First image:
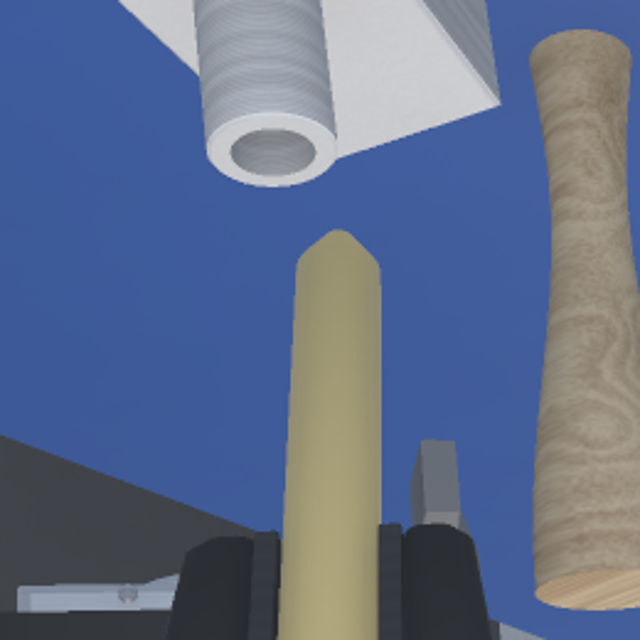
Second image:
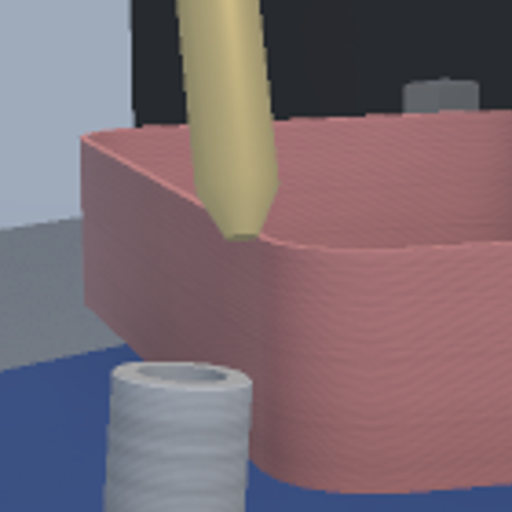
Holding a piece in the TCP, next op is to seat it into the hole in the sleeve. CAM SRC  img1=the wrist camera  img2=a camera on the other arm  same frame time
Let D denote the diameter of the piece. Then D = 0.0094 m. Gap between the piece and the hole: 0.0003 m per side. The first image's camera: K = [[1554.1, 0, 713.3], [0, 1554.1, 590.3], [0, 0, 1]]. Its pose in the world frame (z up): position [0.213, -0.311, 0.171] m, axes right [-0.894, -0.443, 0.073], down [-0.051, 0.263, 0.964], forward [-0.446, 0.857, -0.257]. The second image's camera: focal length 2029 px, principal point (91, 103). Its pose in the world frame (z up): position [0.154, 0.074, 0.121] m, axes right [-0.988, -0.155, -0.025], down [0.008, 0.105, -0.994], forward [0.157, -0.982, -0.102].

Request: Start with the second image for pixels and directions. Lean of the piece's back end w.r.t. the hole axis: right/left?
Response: Left
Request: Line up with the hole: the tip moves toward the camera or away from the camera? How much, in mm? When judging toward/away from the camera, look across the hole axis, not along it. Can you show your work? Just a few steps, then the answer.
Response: The second image: tip at (242, 237), hole at (182, 373)
The first image: tip at (339, 242), hole at (273, 153)
Let g be the gap along the axis, d the offset away from the second image's camera, and s the offset to the right in the second image
s ≈ 5.7 mm
In the second image it looks 15.4 mm out along the axis: 0.98 g + 0.18 d = 15.4
In the first image it looks 10.2 mm out along the axis: 0.83 g - 0.54 d + 0.09 s = 10.2
Solving: g = 14.8 mm, d = 4.8 mm
Answer: Toward, 4.8 mm
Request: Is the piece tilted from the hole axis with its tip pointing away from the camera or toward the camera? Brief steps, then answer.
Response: If it were straight, the piece would be seen about 84° from end-on
It's seen about 104° from end-on
Its back end leans 104 - 84 = 20° away from the camera, so its tip points toward the camera
Answer: Toward
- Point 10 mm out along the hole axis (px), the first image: (281, 226)
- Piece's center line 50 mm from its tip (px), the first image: (331, 571)
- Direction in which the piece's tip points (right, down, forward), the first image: [-0.13, -0.77, 0.62]
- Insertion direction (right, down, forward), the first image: [-0.17, -0.94, 0.28]
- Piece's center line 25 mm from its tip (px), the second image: (220, 26)
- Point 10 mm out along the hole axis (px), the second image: (187, 282)
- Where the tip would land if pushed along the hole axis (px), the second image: (234, 369)
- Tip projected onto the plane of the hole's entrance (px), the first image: (326, 133)
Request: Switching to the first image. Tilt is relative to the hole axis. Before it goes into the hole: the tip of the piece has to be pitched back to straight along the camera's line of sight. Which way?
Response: Toward the lens
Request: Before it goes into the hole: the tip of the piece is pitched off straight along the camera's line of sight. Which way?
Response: Away from the lens
